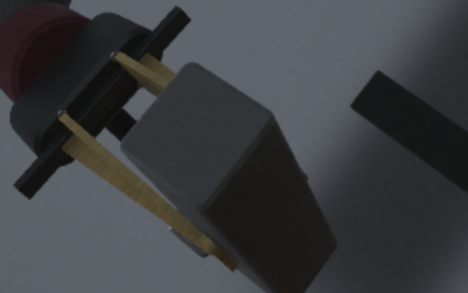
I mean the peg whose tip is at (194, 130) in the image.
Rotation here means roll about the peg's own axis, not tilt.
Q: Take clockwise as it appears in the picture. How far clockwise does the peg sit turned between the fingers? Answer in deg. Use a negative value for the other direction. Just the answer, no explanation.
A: -2.8
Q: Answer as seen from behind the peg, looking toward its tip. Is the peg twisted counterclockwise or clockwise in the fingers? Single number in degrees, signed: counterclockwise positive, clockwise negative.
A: -2.8
